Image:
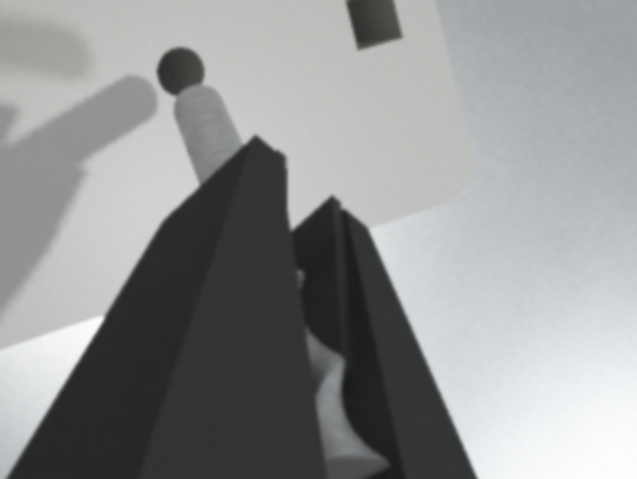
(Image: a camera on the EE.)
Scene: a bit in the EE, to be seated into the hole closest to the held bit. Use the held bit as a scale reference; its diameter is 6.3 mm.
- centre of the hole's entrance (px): (180, 72)
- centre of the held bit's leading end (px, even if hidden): (197, 107)
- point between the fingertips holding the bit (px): (265, 214)
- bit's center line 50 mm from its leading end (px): (276, 295)
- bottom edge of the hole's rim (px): (182, 97)
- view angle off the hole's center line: 18°
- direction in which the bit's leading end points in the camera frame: [-0.19, -0.33, 0.92]
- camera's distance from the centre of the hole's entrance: 19.7 cm
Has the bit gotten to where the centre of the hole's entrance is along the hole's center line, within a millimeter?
no
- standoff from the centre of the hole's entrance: 12.9 mm
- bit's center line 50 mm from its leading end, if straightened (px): (367, 104)
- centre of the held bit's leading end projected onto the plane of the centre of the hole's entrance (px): (167, 107)
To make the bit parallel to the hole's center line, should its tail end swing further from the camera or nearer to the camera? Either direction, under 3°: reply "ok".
further
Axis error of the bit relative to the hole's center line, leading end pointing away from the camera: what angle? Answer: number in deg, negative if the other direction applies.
10
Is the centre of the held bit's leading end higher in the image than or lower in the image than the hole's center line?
lower
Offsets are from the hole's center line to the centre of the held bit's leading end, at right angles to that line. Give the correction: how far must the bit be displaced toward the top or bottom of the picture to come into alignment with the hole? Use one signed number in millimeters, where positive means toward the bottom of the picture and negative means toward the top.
-4.6 mm
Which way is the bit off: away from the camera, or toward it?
toward
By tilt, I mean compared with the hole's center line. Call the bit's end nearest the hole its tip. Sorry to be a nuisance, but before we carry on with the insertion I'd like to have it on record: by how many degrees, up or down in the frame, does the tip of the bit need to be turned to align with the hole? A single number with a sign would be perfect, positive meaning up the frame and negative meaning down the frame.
-20°
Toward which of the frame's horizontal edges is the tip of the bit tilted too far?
Toward the top edge
